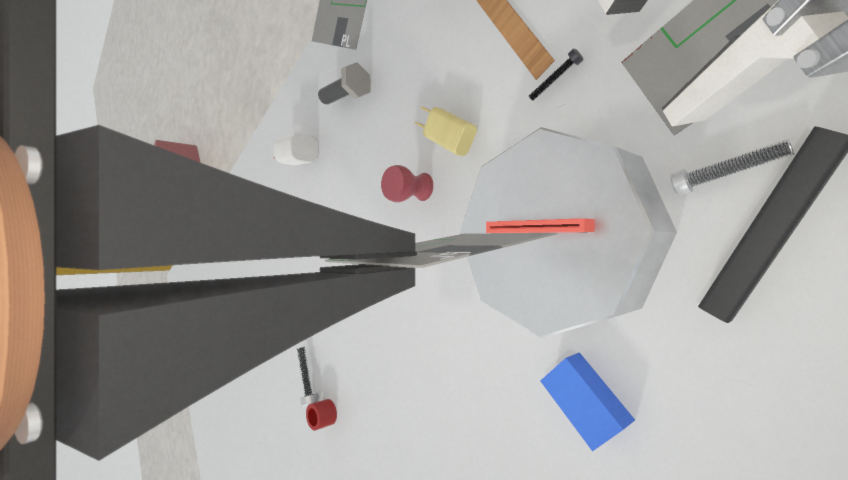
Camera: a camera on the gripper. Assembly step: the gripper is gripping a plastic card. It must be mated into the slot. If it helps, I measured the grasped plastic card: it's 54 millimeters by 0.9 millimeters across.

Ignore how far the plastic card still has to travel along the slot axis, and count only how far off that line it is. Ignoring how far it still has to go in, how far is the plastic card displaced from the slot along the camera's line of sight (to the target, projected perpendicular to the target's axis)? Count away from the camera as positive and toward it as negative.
-4 mm

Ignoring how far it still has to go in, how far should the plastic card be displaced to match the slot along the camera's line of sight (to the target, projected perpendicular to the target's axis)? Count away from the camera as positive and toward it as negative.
+4 mm

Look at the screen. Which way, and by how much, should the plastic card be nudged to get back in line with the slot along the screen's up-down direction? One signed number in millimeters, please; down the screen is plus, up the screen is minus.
-4 mm

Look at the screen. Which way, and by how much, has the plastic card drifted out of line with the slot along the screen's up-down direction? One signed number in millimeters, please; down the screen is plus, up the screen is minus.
+4 mm

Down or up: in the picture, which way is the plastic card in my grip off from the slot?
down

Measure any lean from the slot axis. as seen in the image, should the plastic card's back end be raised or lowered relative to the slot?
it should be raised.
